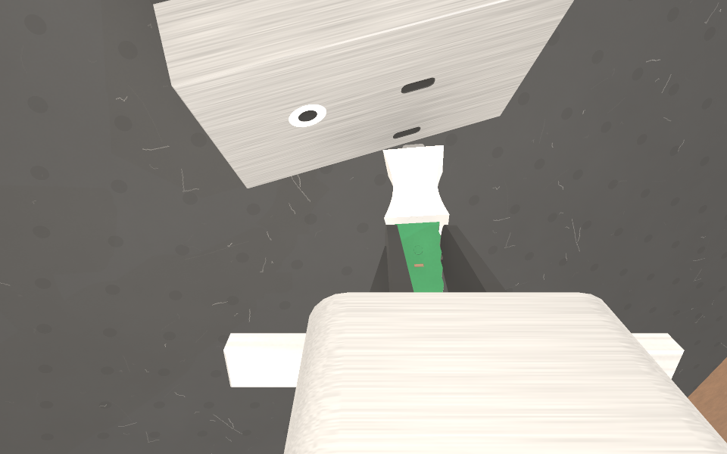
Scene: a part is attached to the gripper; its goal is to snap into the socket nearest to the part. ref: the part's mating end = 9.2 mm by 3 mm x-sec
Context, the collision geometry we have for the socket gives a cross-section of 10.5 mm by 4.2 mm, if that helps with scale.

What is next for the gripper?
Swing the part's back end 15.5 deg right and 10.3 deg to the far side, pivoting on its tip. Twist it 8.8 deg clockwise, as seen from its back end. Shift the part 5 mm to the far side. Then slide it straight in.
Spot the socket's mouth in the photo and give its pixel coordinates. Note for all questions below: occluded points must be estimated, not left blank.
(406, 132)
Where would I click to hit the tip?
(413, 146)
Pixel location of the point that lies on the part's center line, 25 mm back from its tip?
(416, 210)
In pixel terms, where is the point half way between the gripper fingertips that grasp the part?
(418, 238)
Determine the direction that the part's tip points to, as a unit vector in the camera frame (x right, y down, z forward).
[0.00, -0.94, 0.35]
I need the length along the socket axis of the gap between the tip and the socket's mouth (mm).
8
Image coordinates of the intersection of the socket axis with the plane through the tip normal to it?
(413, 151)
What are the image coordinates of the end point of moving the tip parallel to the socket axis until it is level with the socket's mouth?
(406, 127)
